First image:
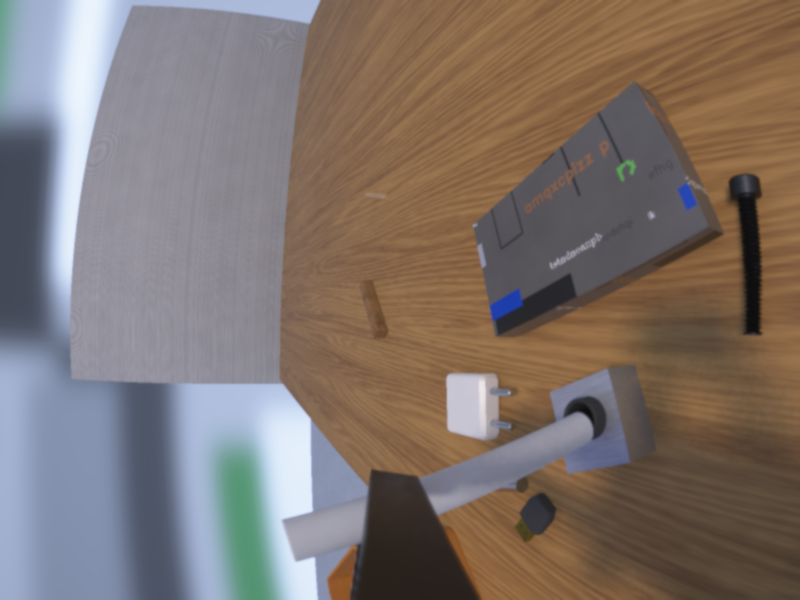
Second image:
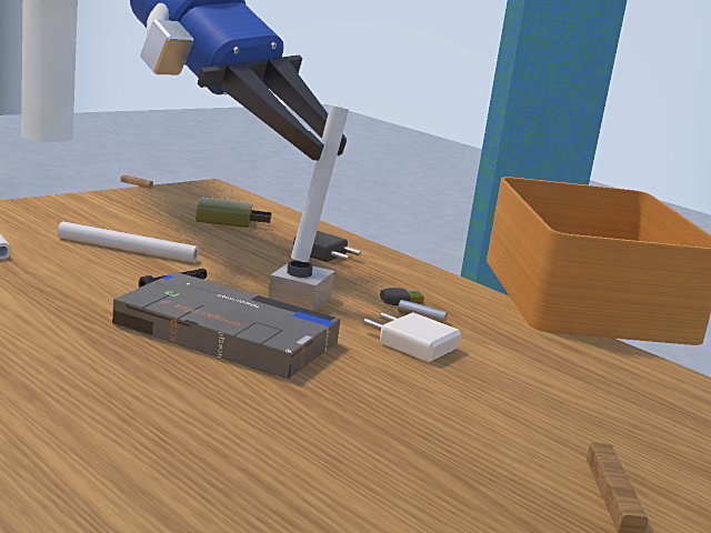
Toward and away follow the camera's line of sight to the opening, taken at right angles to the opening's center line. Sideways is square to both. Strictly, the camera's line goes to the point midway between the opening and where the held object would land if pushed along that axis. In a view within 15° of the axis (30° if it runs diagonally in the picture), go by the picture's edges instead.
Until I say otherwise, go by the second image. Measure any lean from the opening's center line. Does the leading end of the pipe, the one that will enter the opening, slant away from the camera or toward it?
toward

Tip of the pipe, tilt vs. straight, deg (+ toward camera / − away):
7°

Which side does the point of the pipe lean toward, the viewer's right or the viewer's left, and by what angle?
The viewer's left, 8°

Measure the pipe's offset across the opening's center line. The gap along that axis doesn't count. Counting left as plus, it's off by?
0.9 mm

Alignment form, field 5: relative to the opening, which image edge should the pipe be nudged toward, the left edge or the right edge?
Right edge

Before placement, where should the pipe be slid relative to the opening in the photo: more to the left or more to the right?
It should be slid more to the right.

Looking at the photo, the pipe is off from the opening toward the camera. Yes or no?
No

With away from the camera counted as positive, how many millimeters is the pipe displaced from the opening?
3.8 mm
